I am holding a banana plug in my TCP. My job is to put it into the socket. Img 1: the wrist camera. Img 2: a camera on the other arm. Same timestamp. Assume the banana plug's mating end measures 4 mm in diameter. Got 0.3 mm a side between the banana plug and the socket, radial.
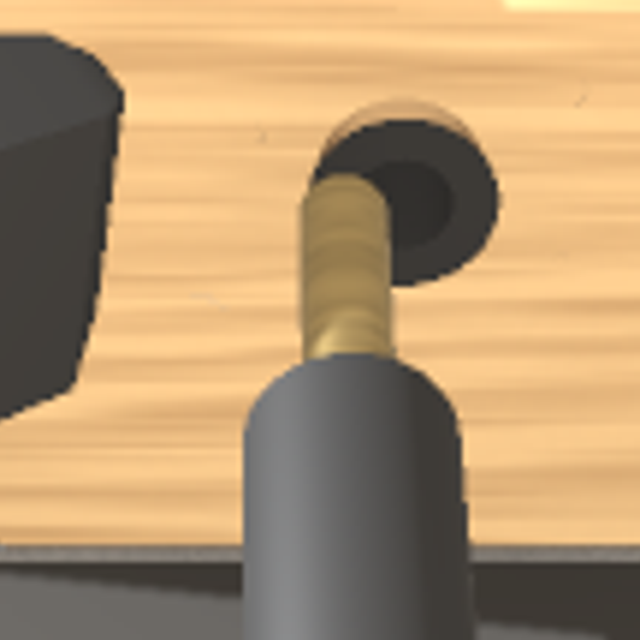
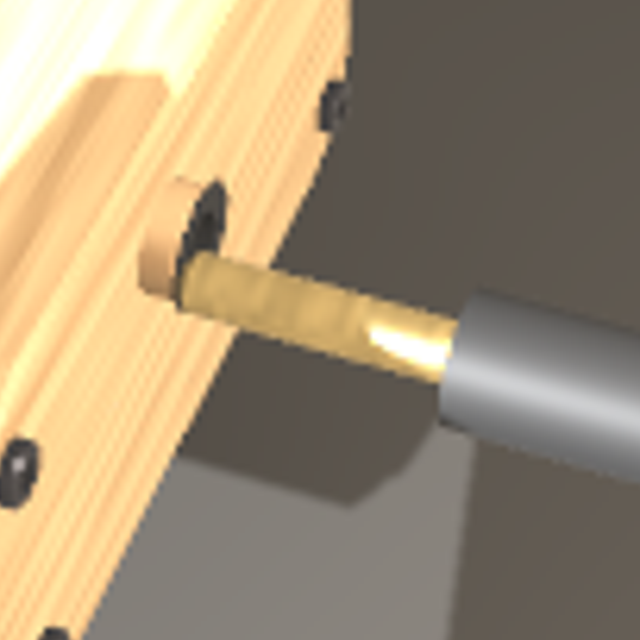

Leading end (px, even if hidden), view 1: (342, 207)
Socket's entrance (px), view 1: (402, 203)
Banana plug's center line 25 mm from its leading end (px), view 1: (356, 548)
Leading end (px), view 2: (186, 279)
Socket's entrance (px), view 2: (200, 246)
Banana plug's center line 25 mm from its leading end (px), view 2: (573, 387)
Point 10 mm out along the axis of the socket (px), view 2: (350, 287)
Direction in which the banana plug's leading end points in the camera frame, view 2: [-0.94, -0.24, 0.23]
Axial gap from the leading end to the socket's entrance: 0 mm
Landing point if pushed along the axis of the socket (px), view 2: (184, 279)
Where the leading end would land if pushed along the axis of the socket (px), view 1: (342, 205)
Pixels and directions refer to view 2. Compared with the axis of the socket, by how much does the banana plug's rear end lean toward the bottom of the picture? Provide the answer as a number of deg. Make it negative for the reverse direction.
0
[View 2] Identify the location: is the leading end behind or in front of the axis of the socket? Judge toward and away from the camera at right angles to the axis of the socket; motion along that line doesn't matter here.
In front
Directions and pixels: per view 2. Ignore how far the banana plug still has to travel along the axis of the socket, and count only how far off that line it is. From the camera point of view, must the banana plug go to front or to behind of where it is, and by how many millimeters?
To behind, 2 mm
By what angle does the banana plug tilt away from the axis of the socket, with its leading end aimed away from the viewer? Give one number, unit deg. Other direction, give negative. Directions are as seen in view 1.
0
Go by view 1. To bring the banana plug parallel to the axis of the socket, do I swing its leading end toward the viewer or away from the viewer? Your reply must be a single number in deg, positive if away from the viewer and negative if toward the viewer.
0
